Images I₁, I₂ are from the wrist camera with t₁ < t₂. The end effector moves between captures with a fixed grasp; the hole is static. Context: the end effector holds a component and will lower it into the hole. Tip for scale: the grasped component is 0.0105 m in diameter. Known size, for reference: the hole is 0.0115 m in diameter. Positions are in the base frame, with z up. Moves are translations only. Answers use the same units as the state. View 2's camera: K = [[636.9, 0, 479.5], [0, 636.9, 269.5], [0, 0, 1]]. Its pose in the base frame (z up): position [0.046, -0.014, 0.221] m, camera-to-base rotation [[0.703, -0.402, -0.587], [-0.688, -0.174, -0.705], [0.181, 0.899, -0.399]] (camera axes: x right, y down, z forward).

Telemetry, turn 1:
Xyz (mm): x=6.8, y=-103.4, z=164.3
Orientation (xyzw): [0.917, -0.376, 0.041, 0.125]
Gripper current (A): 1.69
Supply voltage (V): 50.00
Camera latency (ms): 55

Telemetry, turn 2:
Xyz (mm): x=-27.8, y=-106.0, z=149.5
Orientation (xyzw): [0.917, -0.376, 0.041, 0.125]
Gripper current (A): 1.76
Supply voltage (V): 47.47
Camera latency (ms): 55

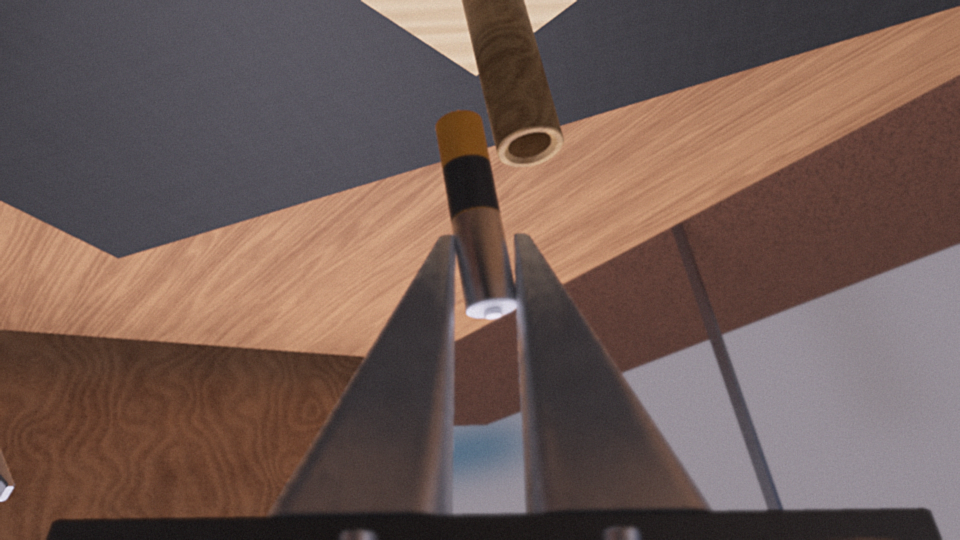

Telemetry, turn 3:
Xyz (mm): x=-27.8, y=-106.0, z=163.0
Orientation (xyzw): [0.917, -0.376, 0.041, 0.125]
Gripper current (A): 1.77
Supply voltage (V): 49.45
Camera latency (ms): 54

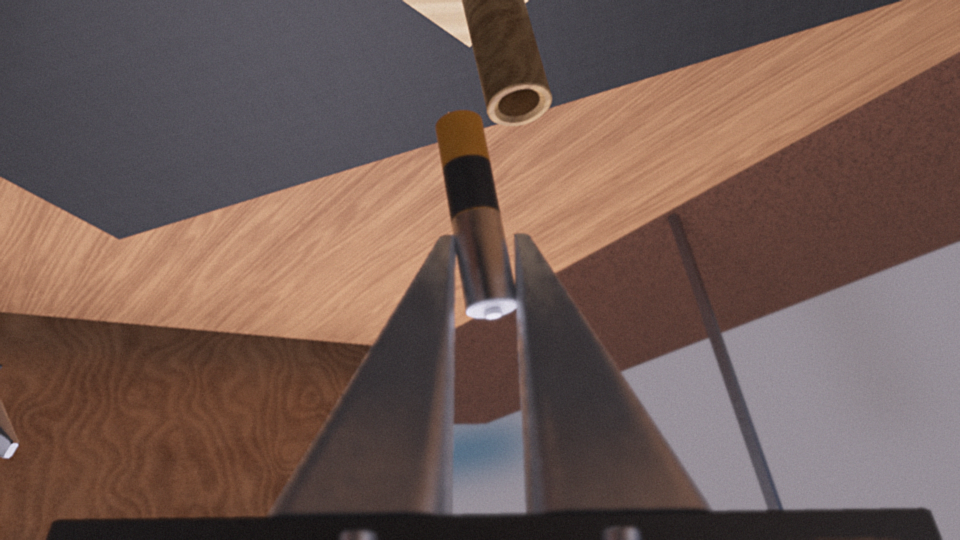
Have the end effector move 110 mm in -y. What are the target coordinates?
x=-27.8, y=-216.0, z=163.0
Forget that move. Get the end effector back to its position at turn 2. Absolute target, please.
x=-27.8, y=-106.0, z=149.5
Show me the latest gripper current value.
1.77 A
